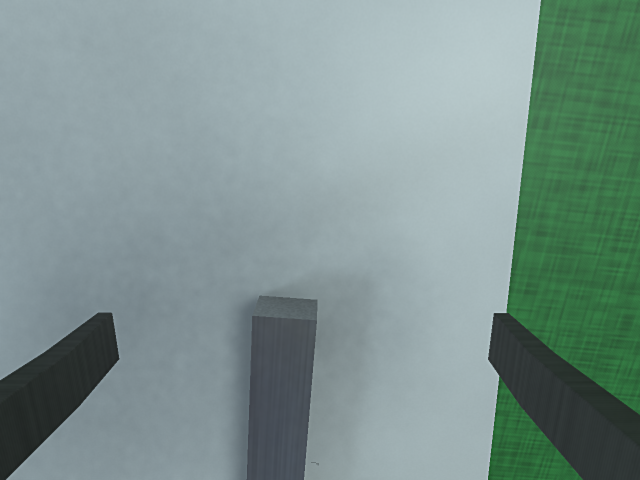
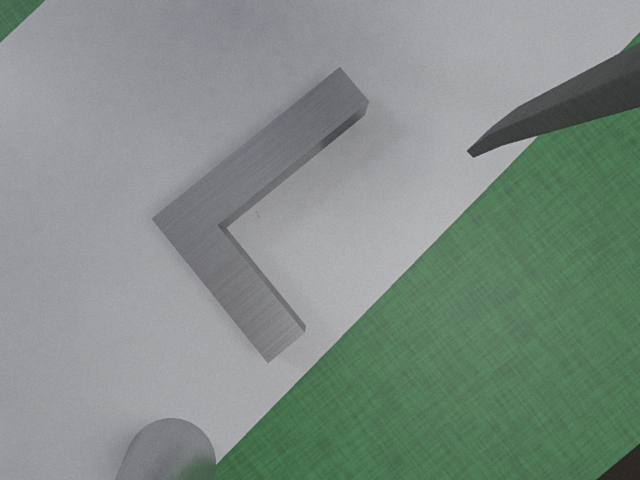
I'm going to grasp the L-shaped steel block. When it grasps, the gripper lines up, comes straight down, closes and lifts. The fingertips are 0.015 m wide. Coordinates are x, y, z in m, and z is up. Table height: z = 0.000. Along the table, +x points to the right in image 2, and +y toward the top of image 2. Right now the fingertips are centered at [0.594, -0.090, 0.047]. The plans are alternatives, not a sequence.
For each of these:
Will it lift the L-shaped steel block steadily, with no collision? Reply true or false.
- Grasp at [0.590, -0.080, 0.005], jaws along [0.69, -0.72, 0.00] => false
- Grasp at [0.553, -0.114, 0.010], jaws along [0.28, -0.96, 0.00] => false
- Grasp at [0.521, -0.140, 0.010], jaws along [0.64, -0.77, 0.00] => true
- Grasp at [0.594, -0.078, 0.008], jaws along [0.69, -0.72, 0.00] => false
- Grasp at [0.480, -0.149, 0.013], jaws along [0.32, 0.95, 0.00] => false
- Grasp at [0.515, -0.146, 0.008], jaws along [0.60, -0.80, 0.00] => true
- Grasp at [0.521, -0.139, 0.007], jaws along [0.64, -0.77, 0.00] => true
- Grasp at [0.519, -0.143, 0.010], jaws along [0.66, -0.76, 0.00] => true
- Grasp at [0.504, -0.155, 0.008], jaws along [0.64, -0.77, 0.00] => false
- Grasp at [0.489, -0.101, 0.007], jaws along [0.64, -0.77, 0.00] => false
